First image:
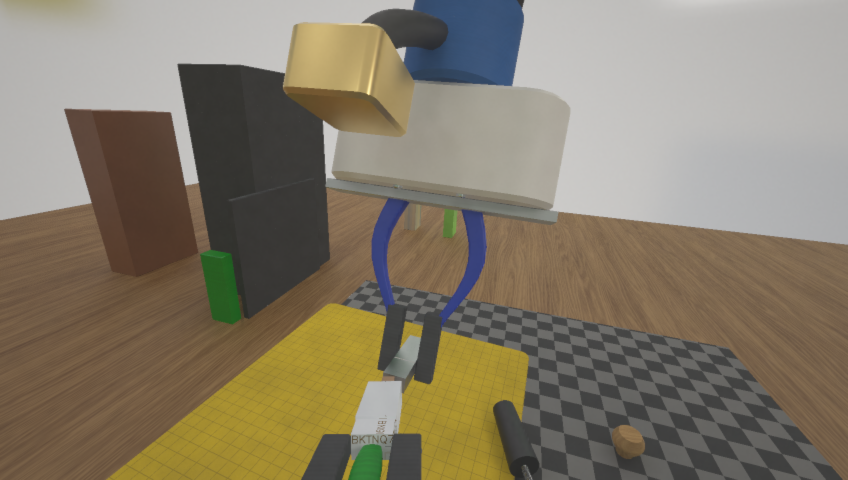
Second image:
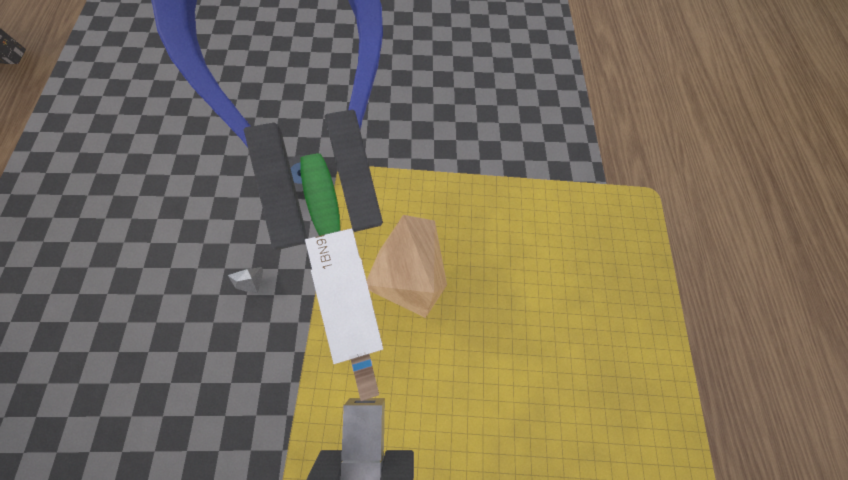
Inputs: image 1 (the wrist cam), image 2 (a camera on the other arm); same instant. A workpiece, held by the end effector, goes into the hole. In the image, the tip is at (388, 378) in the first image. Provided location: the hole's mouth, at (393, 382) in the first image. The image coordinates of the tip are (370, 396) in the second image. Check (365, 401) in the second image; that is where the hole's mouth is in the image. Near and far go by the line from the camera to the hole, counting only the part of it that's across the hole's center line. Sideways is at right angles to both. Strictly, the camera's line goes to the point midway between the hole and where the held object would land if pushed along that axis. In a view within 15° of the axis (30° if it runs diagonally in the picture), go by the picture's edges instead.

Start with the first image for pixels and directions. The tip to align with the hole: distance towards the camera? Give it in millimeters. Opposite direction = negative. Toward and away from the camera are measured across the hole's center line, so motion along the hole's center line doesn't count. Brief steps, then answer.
The first image: tip at (388, 378), hole at (393, 382)
The second image: tip at (370, 396), hole at (365, 401)
Let g be the gap along the axis, d the offset away from the first image's camera, and s the offset to the right in the first image
s ≈ -3.2 mm
In the first image it looks -0.3 mm out along the axis: 0.61 g + 0.79 d + 0.01 s = -0.3
In the second image it looks 1.3 mm out along the axis: 0.97 g + 0.21 d + 0.14 s = 1.3
Solving: g = 2.3 mm, d = -2.1 mm
Answer: -2.1
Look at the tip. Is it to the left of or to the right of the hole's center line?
Left
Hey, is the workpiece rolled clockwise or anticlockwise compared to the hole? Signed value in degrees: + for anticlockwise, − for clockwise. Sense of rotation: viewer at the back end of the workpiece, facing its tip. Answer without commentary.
9
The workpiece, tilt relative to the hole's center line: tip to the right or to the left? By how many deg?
Left, 9 deg
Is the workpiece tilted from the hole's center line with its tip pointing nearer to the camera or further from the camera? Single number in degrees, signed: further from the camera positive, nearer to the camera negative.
14
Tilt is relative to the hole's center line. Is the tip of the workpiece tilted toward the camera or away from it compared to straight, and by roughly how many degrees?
Away from the camera, 14°
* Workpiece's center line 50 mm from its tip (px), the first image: (373, 439)
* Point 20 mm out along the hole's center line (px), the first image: (378, 407)
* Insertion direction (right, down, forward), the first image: [0.27, -0.16, 0.95]
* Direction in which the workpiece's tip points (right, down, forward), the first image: [0.00, -0.04, 1.00]
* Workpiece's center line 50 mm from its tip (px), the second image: (333, 246)
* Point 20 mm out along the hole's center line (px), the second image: (366, 339)
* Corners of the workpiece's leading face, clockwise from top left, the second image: (360, 398), (378, 392), (379, 395), (360, 401)
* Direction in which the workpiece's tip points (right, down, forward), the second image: [0.24, 0.97, -0.02]
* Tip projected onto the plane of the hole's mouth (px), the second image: (369, 404)
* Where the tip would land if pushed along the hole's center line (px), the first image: (390, 376)
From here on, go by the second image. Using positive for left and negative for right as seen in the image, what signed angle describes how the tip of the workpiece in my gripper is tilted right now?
-15°
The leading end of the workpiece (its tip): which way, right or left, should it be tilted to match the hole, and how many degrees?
Left, 15°
